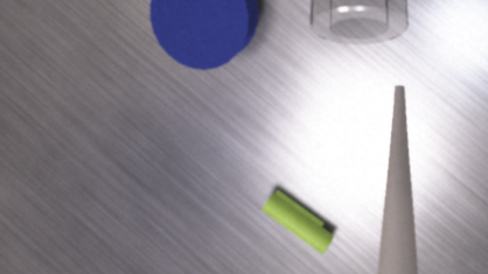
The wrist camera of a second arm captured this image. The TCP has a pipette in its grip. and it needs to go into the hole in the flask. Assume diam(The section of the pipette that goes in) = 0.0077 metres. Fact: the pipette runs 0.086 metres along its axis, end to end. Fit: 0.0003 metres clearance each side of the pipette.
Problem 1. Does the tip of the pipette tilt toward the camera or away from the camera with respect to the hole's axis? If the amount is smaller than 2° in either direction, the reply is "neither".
Away
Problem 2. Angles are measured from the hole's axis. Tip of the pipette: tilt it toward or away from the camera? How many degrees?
Toward, 7°
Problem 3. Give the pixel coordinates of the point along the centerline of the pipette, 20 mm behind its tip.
[398, 244]
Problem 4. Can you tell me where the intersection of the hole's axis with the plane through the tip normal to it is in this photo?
[359, 82]
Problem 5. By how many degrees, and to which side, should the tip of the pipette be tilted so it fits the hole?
3° to the left
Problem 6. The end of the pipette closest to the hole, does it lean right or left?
It leans right.
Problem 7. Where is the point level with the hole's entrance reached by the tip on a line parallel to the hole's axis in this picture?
[397, 35]
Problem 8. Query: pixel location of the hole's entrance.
[359, 29]
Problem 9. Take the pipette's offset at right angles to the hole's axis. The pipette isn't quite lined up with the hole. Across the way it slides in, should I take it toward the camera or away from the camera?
toward
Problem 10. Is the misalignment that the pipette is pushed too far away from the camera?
Yes
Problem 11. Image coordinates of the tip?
[399, 86]
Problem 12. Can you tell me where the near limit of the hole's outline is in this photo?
[357, 17]
